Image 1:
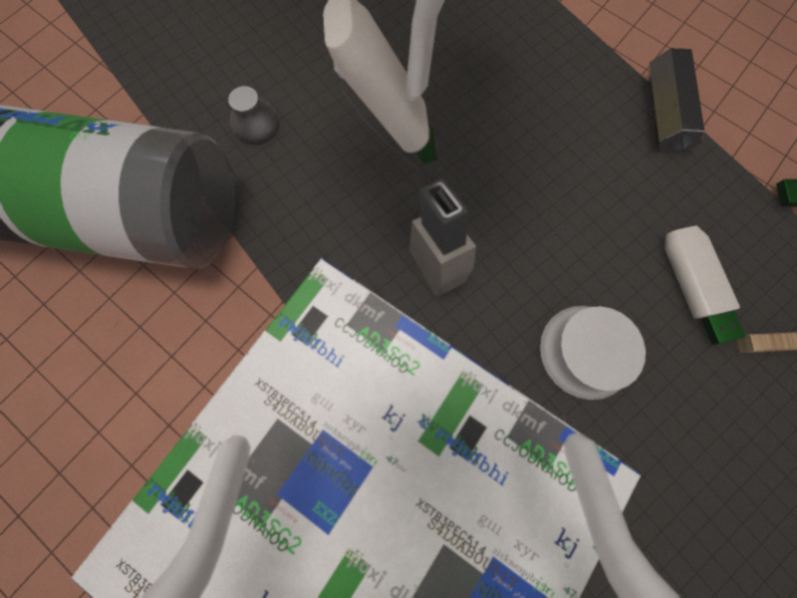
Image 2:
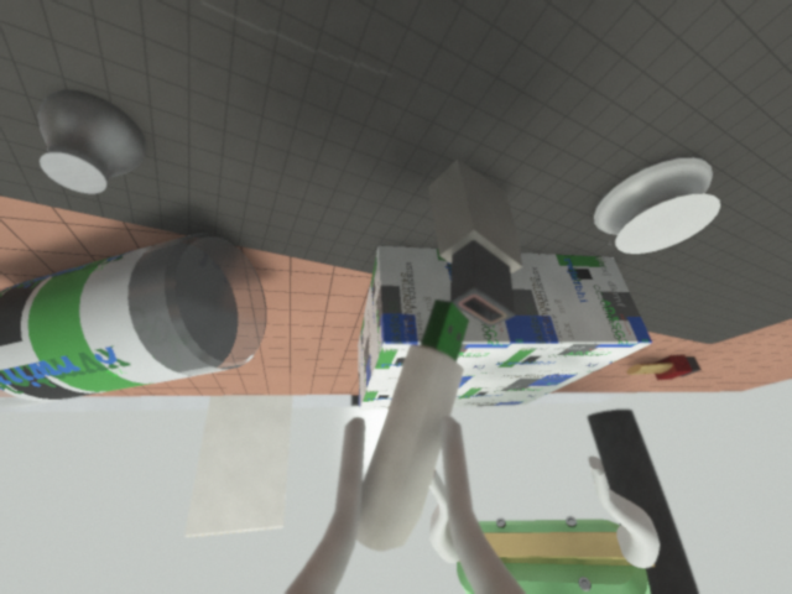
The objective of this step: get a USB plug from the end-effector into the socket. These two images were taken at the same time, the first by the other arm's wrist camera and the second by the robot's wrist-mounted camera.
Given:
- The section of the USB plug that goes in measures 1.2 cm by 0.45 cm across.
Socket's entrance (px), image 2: [482, 309]

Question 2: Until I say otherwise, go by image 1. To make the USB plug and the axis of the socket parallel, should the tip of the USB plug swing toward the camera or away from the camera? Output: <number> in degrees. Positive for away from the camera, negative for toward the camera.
-14

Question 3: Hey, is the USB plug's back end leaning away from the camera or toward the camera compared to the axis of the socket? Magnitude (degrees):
14° toward

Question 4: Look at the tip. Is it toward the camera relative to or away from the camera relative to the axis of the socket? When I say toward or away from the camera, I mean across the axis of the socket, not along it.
Away

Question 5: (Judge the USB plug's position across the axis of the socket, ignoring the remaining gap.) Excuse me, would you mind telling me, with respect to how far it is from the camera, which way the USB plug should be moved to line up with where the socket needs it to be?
Nearer the camera
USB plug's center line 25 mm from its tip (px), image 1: [393, 98]

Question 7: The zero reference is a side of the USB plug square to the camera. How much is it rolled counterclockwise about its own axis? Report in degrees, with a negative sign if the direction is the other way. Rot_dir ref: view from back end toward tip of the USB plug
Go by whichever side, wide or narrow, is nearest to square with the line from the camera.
-23
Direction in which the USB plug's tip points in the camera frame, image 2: [0.33, -0.91, 0.26]
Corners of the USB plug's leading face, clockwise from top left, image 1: [420, 133], [433, 128], [437, 160], [424, 165]
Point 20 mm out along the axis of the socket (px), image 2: [485, 374]

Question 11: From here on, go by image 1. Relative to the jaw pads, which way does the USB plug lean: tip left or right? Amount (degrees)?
20° right

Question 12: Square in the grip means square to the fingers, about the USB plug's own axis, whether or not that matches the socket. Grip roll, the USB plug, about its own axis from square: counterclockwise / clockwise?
Counterclockwise
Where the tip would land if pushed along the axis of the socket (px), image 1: [429, 167]
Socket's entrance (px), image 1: [443, 199]
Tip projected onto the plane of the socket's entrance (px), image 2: [453, 280]
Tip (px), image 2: [453, 309]

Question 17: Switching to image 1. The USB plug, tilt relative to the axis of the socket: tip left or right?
Right

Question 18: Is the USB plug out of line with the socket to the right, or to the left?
left

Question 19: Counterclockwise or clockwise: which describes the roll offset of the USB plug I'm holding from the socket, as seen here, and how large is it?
Clockwise, 25°.
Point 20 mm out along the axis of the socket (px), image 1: [443, 152]
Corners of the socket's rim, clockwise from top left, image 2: [461, 303], [474, 296], [504, 315], [490, 322]
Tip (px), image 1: [428, 146]
